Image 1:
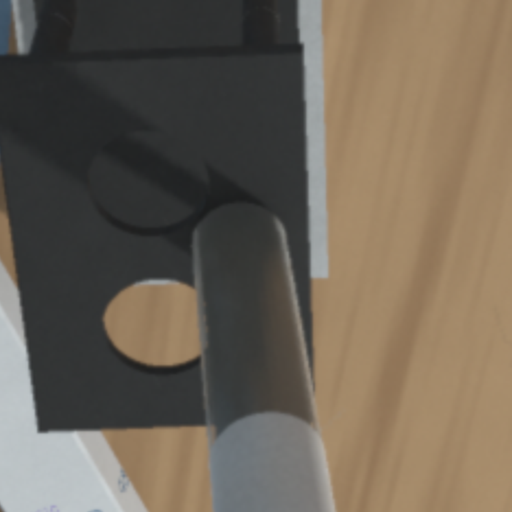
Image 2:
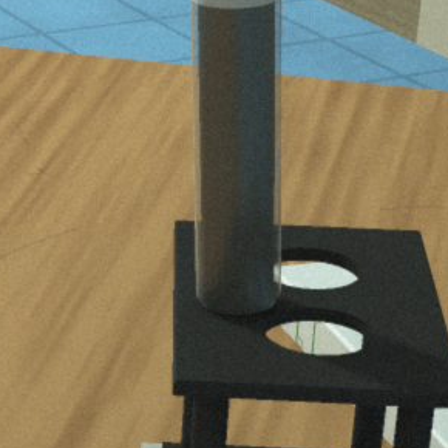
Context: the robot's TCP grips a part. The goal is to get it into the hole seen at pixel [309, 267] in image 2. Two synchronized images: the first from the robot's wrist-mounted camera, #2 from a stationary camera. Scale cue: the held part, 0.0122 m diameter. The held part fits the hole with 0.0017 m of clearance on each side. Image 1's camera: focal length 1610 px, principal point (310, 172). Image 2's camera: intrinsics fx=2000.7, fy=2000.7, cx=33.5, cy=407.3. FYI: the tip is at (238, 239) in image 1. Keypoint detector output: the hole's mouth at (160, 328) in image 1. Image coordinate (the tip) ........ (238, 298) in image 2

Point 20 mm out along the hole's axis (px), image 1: (153, 420)
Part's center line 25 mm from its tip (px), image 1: (252, 350)
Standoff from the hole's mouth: 0.6 mm
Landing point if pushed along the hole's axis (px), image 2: (238, 302)
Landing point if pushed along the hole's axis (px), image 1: (238, 237)
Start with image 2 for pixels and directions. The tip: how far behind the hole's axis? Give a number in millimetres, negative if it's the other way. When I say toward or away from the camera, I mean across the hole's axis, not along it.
-14.7
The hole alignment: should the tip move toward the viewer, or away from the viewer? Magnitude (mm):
14.7 mm away
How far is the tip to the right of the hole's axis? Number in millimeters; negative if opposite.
-10.1
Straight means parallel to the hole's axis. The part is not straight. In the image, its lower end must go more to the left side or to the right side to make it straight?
left
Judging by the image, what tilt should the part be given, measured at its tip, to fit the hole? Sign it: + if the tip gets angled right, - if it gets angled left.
-4.2°
